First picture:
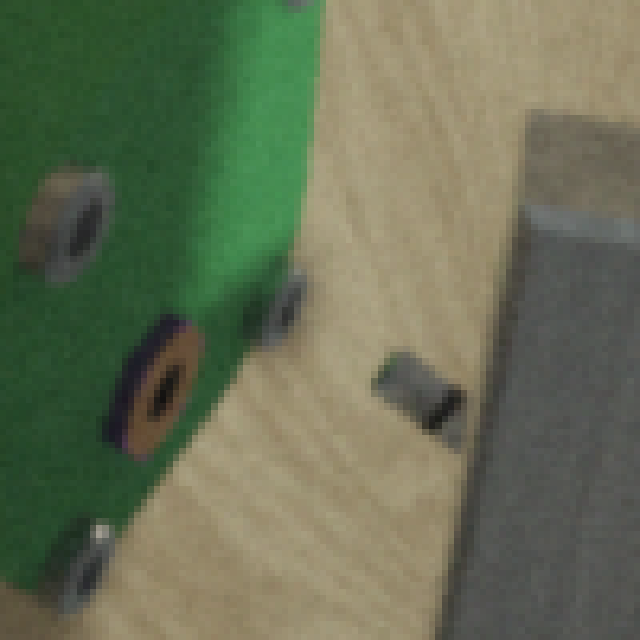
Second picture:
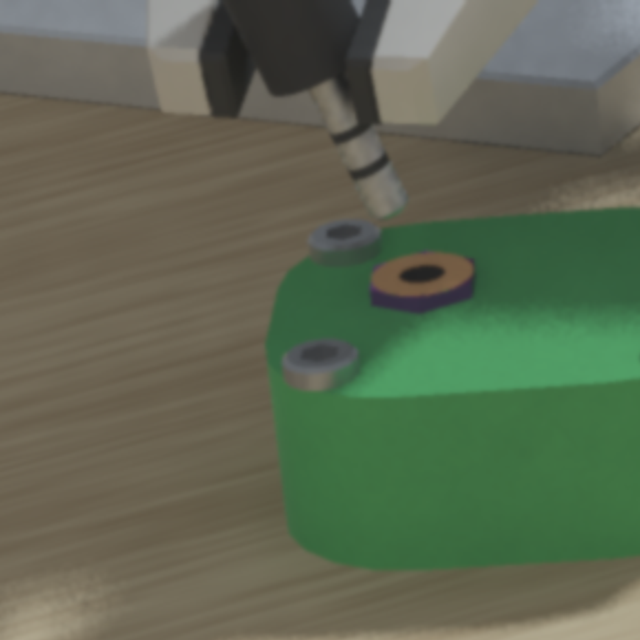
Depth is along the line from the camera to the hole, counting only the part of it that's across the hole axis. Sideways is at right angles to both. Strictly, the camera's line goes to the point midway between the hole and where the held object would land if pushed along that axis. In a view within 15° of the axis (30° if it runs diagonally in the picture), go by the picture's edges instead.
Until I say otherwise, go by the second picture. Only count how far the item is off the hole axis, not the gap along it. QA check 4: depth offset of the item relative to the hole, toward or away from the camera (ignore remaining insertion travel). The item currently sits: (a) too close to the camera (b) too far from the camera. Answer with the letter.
a
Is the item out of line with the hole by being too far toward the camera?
Yes
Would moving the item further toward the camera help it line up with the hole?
No
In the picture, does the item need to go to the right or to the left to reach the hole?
It needs to go to the right.
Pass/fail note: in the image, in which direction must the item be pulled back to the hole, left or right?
Right
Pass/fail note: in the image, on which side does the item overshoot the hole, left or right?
Left
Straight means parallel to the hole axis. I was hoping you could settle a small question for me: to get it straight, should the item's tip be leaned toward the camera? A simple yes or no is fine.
No
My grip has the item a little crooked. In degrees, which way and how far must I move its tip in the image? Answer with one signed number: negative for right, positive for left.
19°
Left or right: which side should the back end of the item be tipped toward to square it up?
Right
